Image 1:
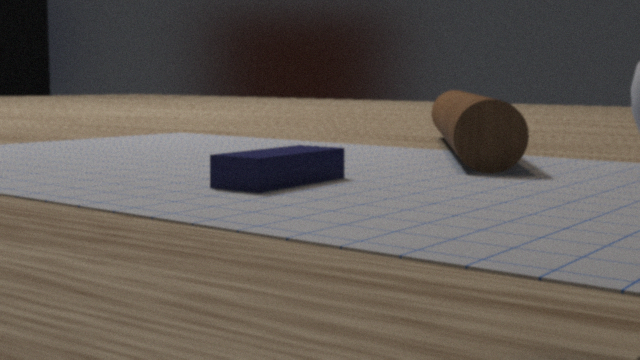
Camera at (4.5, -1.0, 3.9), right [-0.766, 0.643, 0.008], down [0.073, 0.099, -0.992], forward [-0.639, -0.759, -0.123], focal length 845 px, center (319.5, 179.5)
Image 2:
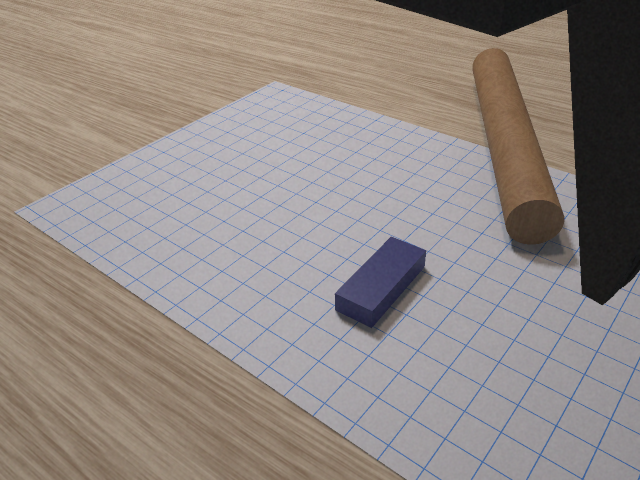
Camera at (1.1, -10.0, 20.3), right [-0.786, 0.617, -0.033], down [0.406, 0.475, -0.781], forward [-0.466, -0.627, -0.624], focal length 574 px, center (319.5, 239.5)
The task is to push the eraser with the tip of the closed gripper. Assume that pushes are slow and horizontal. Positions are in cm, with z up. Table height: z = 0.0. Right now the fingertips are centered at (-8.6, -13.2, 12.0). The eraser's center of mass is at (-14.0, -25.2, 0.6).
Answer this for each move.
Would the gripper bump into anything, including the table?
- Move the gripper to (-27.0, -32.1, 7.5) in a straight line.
No
